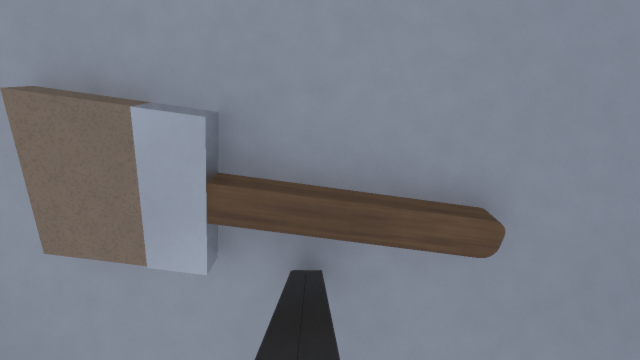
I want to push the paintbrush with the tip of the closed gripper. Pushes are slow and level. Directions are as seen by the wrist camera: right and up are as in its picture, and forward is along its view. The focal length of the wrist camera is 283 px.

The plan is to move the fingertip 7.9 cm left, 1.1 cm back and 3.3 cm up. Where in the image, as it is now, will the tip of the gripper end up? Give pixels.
[124, 211]

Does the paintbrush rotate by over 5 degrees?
Yes

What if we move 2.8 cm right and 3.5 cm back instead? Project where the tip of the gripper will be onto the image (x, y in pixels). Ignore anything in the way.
[381, 312]

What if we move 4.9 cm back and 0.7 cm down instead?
[299, 356]
